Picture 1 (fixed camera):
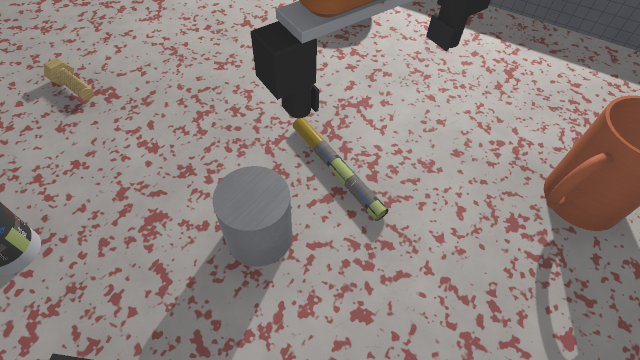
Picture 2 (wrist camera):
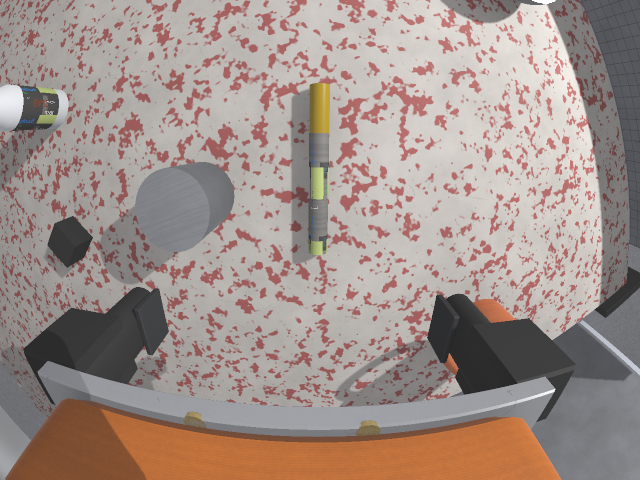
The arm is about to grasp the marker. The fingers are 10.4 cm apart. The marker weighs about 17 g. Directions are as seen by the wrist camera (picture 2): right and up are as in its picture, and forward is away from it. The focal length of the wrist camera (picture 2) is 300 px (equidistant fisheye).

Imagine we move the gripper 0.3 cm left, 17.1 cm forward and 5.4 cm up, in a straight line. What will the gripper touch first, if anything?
The solid steel cylinder

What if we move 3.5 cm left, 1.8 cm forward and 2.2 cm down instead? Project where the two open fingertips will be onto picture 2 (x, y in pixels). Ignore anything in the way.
(127, 339) and (338, 357)

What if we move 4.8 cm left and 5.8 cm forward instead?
(144, 284) and (310, 292)
